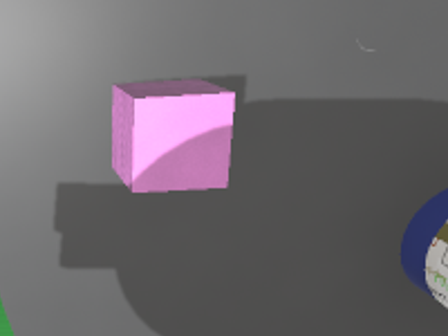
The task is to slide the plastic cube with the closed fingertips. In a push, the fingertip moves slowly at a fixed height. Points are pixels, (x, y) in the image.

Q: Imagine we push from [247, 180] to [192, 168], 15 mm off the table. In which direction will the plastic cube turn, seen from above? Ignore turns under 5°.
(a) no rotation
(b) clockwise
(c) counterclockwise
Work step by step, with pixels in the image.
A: In the image, it goes mostly left.
The center of mass is at [167, 133].
The push's line passes below the center of mass.
Pushing left, below the center of mass, turns it clockwise.
Answer: b
